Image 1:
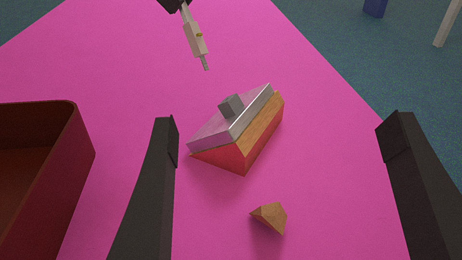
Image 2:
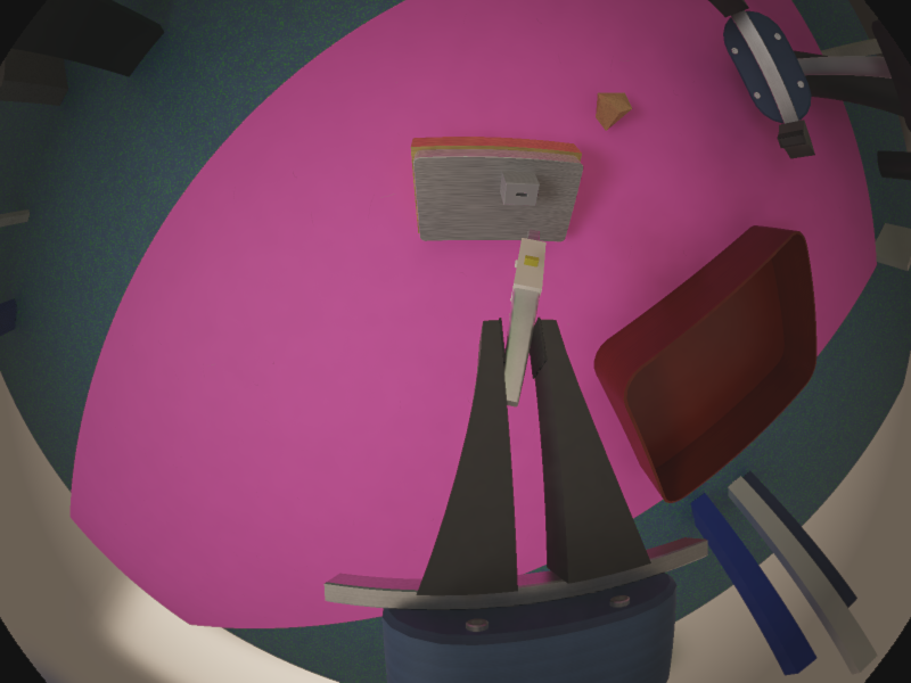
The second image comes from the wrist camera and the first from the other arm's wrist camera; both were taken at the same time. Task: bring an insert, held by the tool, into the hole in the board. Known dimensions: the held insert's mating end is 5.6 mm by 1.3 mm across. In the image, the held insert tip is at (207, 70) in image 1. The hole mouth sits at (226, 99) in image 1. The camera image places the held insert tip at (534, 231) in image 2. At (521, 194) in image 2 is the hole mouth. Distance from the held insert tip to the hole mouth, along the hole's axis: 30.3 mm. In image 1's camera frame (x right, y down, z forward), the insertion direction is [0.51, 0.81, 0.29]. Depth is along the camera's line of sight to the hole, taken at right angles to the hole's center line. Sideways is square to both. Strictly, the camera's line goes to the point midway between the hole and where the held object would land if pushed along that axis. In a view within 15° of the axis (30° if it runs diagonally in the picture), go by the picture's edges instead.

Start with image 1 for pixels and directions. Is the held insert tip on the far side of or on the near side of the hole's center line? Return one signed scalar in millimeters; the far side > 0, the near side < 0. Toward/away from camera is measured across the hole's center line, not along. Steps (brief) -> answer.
Image 1: tip at (207, 70), hole at (226, 99)
Image 2: tip at (534, 231), hole at (521, 194)
Let g be the gap along the axis, d the offset away from image 1's camera, and s the offset to the right in image 1
s ≈ -1.3 mm
In image 1 it looks 29.9 mm out along the axis: 0.98 g + 0.18 d = 29.9
In image 2 it looks -0.1 mm across the axis (right is positive): -0.96 d - 0.28 s = -0.1
Solving: g = 30.4 mm, d = 0.5 mm
=> 0.5
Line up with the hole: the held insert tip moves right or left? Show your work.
Tip at (207, 70), hole at (226, 99)
Gap along the axis ≈ 30.3 mm
Pushed straight in, it lands at (225, 99)
Its miss has a component of 1.5 px left
Scale that way ≈ 1.12 px/mm
Offset = 1.5 / 1.12 = 1.3 mm
=> right
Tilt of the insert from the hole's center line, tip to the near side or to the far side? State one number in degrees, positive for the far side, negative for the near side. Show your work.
If it were straight, the insert would be seen about 86° from end-on
It's seen about 97° from end-on
Its rear end leans 97 - 86 = 11° to the far side, so its tip points to the near side
=> -11
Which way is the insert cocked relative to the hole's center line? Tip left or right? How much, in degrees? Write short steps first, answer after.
Tip at (207, 70)
50 mm back along its center line: (185, 13)
If it were straight, that would be at (174, 16)
The difference has a component of 11.5 px right
At about 1.21 px/mm, that's 11.5 / 1.21 = 9.5 mm
Its rear end leans asin(9.5 / 50) = 11° that way, so its tip points left
=> left, 11°
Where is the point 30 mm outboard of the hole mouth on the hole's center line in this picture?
(208, 69)
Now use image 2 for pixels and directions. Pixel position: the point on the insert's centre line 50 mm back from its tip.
(523, 312)
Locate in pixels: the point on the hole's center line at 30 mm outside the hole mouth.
(533, 228)
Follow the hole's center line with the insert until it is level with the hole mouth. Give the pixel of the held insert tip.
(522, 197)
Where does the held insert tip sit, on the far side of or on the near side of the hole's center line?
far side
